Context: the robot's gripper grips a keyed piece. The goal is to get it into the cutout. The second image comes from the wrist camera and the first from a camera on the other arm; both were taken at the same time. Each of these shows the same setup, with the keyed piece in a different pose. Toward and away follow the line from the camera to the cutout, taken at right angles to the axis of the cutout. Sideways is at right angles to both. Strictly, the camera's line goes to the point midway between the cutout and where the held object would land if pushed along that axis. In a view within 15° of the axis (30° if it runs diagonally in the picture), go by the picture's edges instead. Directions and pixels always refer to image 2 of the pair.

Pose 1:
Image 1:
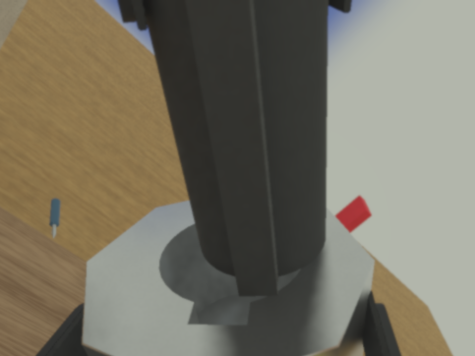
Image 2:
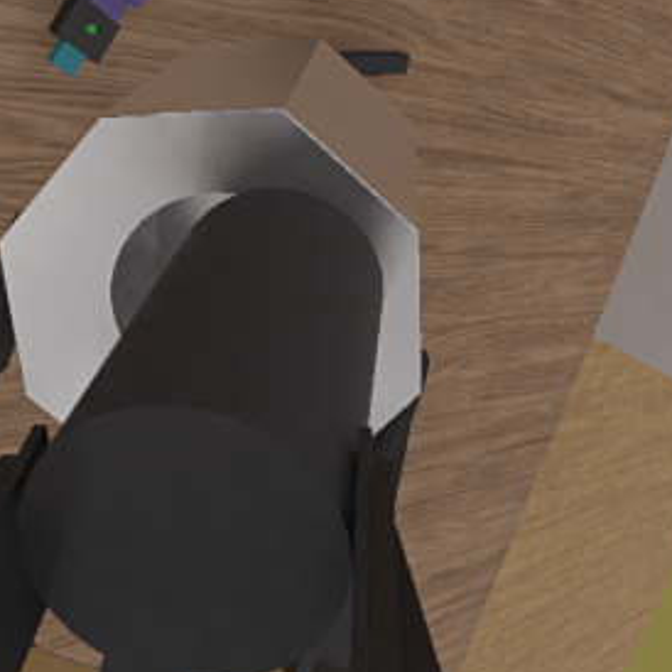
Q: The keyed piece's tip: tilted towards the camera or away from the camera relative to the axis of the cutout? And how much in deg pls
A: towards, 2°
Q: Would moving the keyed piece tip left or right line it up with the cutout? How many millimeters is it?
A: left, 9 mm
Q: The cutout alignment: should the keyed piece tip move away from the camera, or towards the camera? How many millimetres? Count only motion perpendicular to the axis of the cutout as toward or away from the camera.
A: away, 7 mm
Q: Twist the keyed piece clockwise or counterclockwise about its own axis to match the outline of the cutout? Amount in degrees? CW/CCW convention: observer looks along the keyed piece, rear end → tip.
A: clockwise, 1°
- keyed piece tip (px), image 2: [278, 288]

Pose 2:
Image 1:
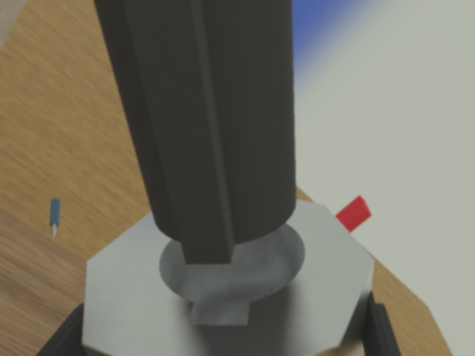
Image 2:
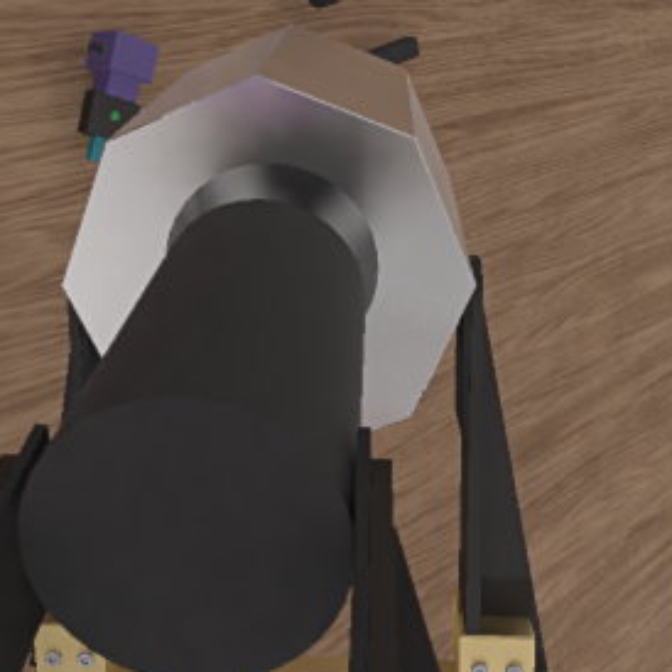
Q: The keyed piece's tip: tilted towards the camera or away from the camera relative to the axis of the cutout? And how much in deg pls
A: 0°
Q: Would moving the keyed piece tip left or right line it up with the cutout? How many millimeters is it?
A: 0 mm
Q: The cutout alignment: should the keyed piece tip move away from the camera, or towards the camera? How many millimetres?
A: 0 mm
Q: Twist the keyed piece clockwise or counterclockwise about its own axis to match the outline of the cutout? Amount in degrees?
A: 0°
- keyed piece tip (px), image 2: [261, 299]

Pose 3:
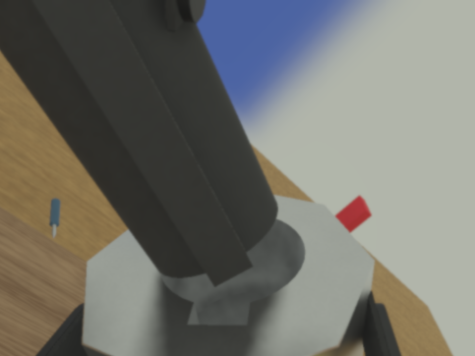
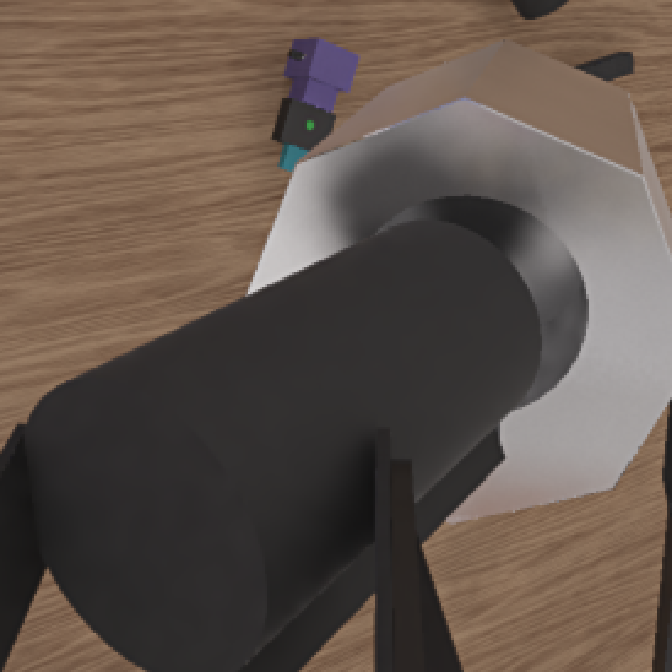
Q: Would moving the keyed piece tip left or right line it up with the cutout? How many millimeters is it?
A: right, 4 mm
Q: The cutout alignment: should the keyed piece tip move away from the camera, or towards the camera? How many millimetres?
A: towards, 1 mm
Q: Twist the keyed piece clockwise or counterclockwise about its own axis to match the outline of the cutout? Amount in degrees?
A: clockwise, 22°
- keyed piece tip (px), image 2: [436, 326]

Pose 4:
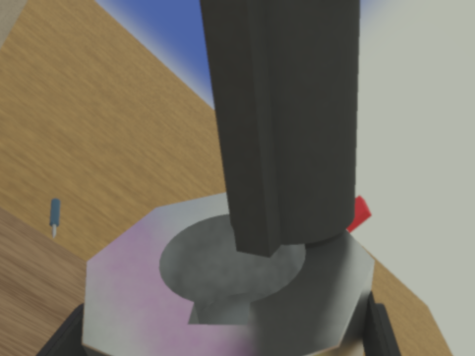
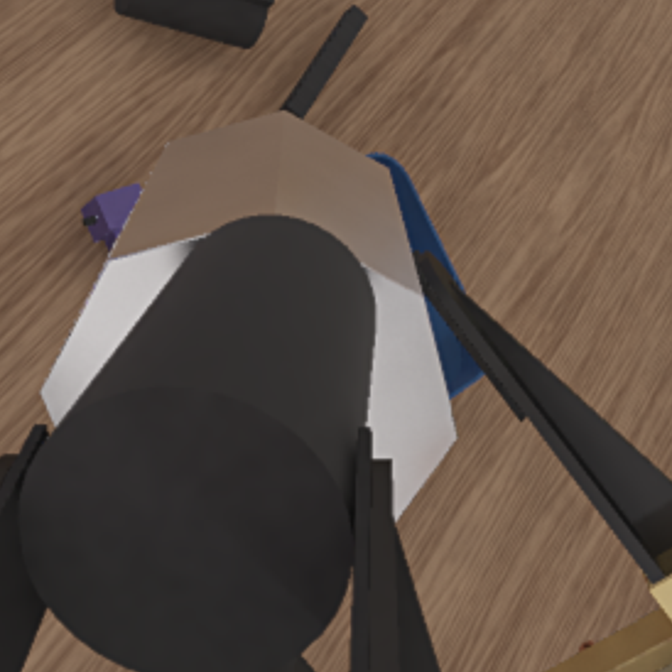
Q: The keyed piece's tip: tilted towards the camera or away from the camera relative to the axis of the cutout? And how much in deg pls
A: away, 4°
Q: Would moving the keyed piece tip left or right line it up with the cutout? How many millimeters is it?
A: left, 4 mm
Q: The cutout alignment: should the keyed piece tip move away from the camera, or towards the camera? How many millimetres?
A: away, 21 mm
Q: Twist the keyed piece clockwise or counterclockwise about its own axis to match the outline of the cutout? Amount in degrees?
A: counterclockwise, 22°
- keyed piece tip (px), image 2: [273, 315]

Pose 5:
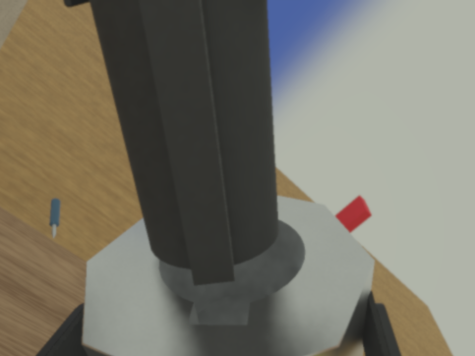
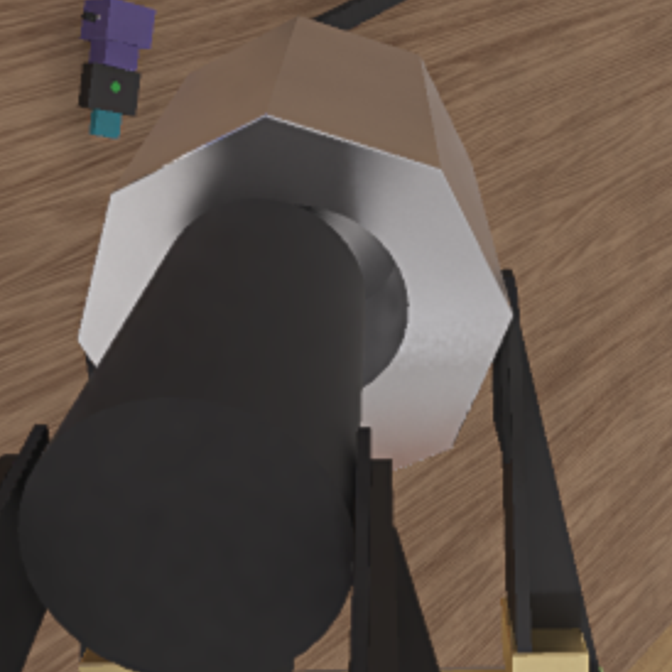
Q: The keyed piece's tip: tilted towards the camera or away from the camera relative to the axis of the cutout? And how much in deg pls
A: away, 5°
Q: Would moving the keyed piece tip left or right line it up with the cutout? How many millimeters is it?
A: right, 7 mm
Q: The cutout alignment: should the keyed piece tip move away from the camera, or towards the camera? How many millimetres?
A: away, 3 mm
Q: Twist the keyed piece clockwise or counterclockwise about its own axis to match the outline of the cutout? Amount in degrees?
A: clockwise, 10°
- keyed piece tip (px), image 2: [261, 299]
